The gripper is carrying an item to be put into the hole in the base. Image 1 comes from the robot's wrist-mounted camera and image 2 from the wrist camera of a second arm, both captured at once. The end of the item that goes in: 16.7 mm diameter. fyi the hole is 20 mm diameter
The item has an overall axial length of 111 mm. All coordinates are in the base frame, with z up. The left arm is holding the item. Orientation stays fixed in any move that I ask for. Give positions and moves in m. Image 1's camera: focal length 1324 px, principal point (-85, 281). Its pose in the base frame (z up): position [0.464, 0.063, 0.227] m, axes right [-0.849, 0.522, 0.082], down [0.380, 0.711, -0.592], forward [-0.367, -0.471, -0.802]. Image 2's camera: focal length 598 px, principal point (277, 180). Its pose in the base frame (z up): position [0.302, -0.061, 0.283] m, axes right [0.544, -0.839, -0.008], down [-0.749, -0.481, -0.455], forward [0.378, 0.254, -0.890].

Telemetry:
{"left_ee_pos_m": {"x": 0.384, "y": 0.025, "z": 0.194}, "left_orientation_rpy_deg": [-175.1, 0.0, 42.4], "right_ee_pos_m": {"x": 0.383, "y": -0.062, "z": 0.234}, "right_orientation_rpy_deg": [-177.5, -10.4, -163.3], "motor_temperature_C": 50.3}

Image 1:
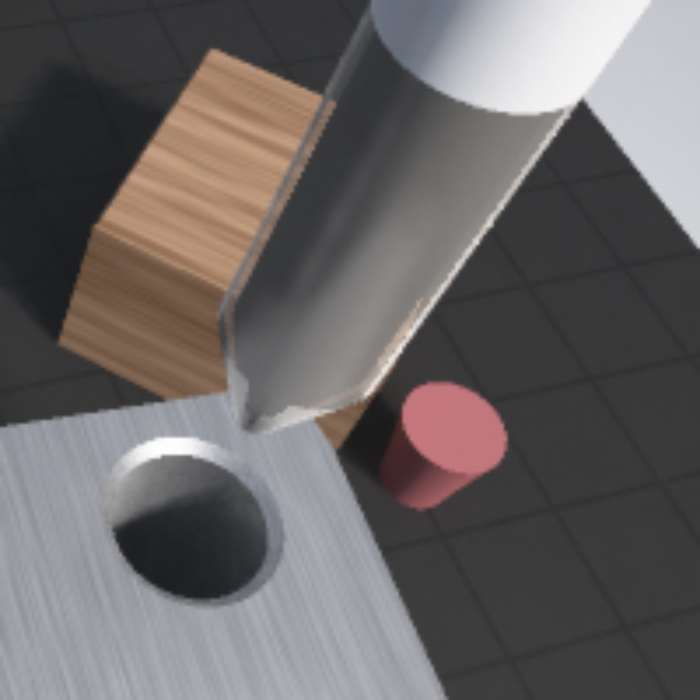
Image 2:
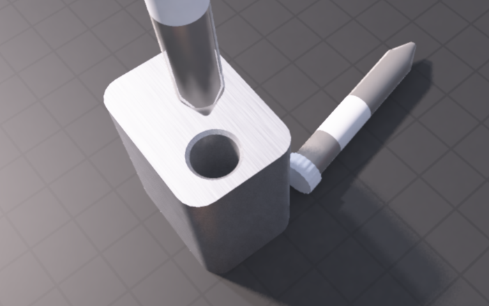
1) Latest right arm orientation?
[-177.5, -10.4, -163.3]
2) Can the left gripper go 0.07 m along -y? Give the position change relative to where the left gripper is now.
{"x": 0.000, "y": -0.070, "z": 0.000}
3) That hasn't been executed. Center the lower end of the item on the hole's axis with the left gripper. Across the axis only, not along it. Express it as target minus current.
{"x": -0.001, "y": -0.001, "z": 0.000}
